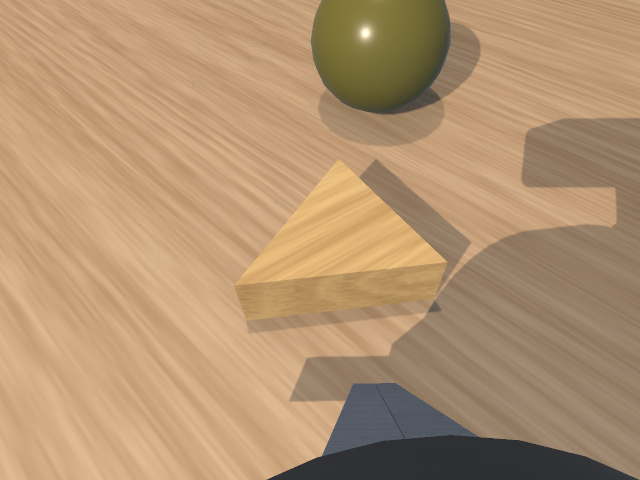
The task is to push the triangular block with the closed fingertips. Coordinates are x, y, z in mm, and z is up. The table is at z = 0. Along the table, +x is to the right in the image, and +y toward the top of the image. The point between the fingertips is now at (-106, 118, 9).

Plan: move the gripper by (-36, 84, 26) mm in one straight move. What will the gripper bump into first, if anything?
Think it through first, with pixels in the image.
Path of the gripper's tip: (374, 414) to (246, 118)
Height above the table: 9 mm to 35 mm
After 37 mm, a finger hits the triangular block at (301, 277).
Answer: The triangular block
